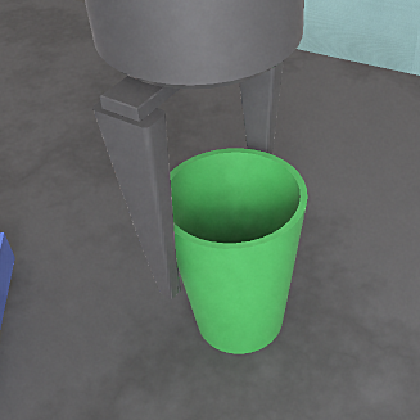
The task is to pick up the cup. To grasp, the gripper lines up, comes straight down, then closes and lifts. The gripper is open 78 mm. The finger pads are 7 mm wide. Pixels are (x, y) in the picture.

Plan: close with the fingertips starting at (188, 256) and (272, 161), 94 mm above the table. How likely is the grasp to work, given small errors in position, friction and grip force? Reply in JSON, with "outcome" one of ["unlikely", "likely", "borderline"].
{"outcome": "borderline"}
